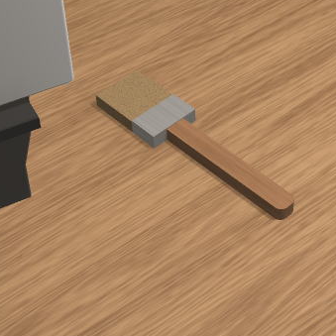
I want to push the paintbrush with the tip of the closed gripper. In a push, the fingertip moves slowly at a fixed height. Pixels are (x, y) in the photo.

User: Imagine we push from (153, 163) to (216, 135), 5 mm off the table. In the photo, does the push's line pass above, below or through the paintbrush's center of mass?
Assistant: Below it

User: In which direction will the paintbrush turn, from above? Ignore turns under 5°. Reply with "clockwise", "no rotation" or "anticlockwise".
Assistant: anticlockwise
